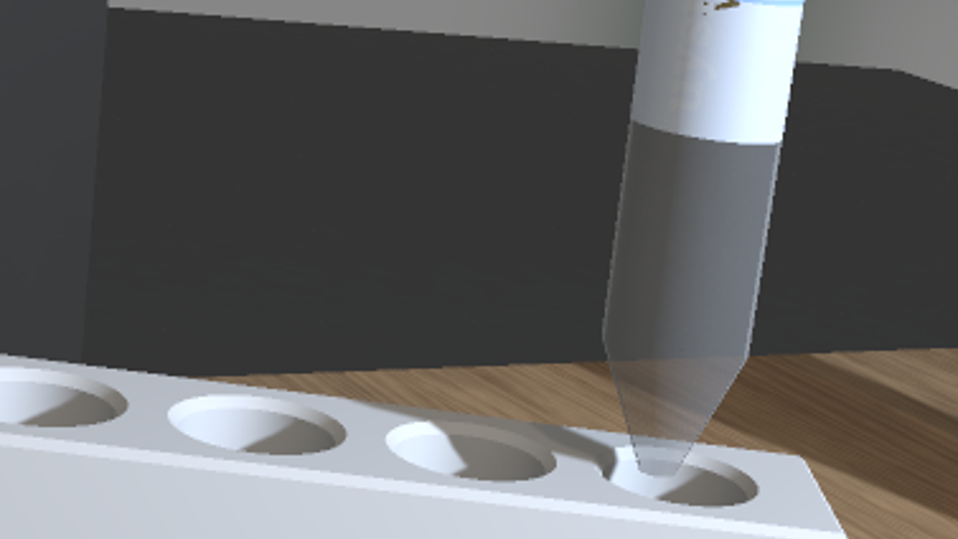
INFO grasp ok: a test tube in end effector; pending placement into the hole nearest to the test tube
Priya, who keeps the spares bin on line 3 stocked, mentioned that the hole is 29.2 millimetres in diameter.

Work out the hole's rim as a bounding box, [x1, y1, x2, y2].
[603, 449, 748, 502]

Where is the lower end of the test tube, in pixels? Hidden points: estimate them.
(657, 471)

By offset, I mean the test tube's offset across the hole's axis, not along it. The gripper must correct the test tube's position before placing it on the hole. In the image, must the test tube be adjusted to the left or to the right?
To the right

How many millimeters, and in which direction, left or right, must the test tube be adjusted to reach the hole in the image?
4 mm, right

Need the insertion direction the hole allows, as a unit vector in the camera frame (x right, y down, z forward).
[-0.19, 0.92, 0.36]

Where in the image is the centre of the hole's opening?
(676, 475)

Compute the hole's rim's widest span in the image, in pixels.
147

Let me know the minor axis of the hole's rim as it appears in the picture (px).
46

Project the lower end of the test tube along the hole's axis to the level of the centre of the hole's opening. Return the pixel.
(656, 472)

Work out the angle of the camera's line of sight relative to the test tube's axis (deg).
73

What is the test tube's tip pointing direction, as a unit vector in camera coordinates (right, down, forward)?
[-0.15, 0.93, 0.34]

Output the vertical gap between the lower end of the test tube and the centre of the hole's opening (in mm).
0
